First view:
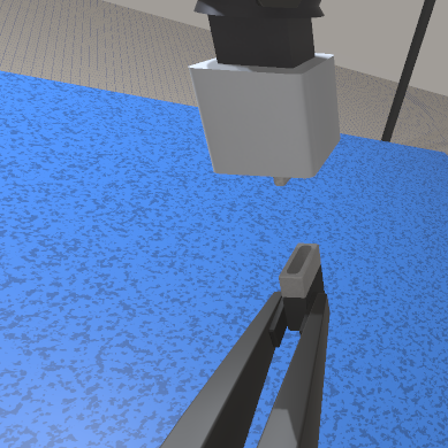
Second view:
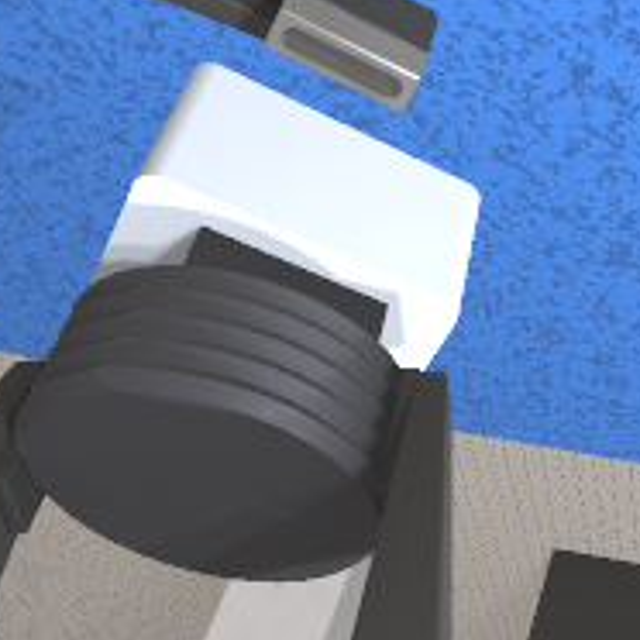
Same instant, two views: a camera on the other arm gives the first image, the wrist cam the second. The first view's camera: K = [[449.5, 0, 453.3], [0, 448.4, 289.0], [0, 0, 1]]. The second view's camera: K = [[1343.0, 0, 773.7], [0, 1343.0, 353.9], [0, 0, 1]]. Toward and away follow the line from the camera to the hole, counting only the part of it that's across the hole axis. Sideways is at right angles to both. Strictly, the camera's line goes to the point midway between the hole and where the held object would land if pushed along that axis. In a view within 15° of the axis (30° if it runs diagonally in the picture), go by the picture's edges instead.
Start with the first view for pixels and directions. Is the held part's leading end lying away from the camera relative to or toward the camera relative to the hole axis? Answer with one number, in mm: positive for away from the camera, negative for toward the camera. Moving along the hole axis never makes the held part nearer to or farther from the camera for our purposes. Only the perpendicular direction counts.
2.4
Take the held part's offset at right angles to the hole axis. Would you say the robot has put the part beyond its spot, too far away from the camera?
Yes
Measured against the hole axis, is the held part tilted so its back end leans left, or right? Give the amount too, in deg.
0 degrees
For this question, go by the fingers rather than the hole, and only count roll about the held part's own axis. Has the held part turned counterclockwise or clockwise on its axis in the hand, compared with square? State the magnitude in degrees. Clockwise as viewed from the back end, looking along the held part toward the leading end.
29 degrees clockwise
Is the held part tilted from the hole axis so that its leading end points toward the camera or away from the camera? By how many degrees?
0 degrees
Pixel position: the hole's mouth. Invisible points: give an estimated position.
x=299, y=258
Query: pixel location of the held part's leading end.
x=287, y=175
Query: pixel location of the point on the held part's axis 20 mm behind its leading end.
x=278, y=111
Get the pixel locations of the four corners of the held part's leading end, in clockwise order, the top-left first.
x=290, y=166, x=300, y=167, x=284, y=186, x=274, y=185
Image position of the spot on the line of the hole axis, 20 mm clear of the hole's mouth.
x=291, y=206
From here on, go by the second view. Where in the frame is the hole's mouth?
x=343, y=63
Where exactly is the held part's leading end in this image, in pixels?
x=322, y=168
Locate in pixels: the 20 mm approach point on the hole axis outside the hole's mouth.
x=318, y=129
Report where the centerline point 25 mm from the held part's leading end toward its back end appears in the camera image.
x=285, y=273
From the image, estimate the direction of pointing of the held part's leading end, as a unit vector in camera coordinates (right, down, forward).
[-0.05, -0.67, 0.74]
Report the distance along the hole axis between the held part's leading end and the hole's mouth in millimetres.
29.7 mm
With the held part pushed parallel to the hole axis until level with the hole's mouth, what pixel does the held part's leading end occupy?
x=358, y=67
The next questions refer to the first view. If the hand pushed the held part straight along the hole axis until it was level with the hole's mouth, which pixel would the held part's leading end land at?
x=299, y=255
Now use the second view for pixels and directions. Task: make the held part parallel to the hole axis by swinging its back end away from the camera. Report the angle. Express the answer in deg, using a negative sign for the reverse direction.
0
